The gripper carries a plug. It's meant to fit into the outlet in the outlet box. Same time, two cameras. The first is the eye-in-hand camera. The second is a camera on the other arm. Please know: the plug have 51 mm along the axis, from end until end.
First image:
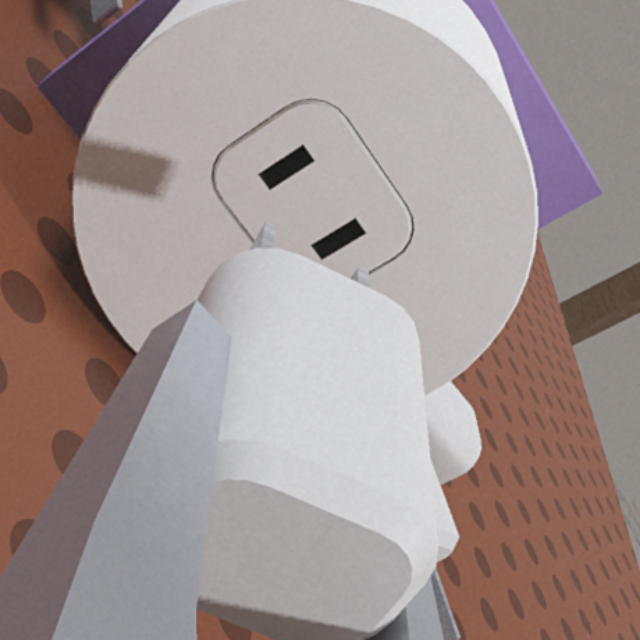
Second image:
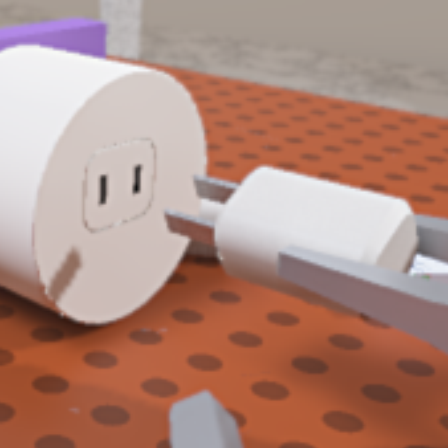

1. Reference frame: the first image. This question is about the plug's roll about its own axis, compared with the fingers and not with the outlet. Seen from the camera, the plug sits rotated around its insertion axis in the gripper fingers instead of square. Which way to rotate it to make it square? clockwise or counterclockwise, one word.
clockwise
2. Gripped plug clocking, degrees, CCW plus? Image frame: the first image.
+25.3°
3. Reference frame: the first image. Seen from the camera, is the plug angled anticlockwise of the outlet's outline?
Yes
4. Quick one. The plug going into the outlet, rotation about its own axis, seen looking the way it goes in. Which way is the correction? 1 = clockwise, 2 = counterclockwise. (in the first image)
1
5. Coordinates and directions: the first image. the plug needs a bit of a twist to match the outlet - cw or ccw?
cw
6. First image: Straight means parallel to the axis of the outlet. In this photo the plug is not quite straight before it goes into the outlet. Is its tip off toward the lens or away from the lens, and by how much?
Toward the lens, 2.8°
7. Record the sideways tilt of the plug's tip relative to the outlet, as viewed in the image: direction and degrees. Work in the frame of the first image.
Left, 2.7°
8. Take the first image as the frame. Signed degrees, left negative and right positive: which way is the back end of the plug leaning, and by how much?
+2.7°
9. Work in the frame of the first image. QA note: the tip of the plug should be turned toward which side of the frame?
Right
